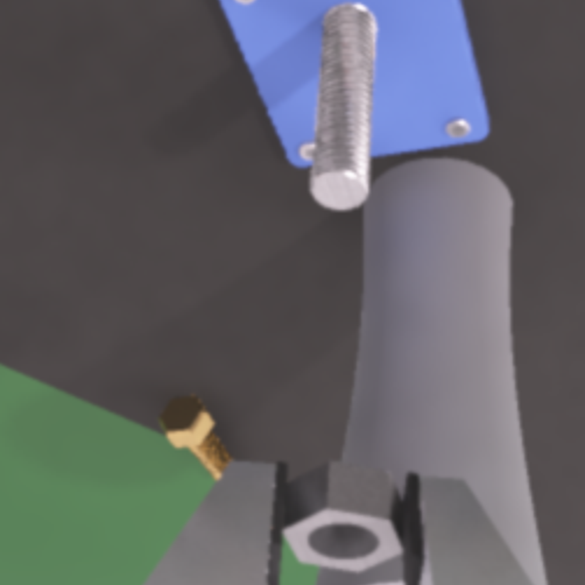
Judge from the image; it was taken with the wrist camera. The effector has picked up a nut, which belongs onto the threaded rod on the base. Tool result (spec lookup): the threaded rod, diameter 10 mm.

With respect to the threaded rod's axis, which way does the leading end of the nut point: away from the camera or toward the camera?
away

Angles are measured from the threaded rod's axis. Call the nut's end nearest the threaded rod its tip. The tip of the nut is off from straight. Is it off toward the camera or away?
away
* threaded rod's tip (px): (339, 191)
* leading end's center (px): (345, 492)
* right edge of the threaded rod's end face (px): (367, 193)
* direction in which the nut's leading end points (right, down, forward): [0.03, -0.85, 0.52]
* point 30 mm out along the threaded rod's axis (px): (330, 338)
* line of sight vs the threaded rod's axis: 49 deg
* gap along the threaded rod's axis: 57.4 mm
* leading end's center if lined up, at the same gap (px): (321, 490)
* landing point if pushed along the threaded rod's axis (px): (361, 194)
